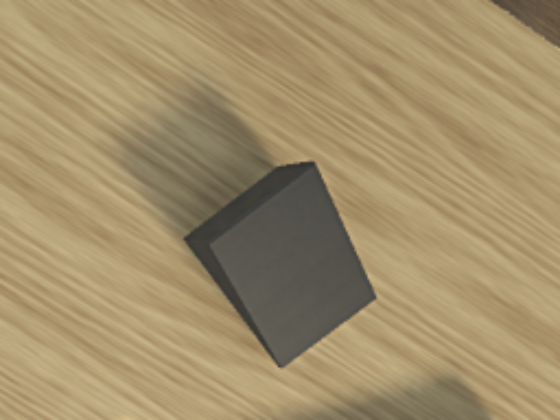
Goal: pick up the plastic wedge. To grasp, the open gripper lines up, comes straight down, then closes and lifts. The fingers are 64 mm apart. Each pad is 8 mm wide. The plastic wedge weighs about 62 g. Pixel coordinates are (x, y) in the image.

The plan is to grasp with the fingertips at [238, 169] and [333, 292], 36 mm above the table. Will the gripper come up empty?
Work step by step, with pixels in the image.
Way in: clear.
Between the pads: nothing. They close 7 mm short of it.
Answer: Yes
